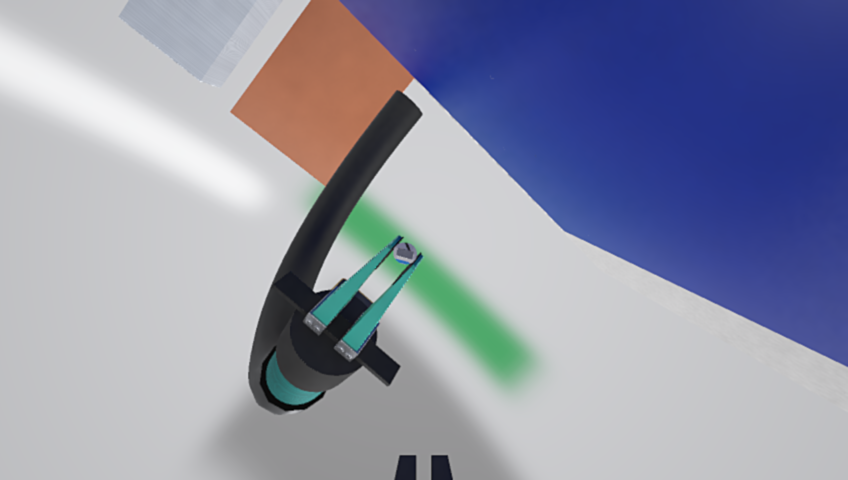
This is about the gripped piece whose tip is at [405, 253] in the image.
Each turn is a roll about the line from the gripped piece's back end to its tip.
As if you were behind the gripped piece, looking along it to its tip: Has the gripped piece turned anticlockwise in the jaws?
no
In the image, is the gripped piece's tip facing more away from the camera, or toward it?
toward
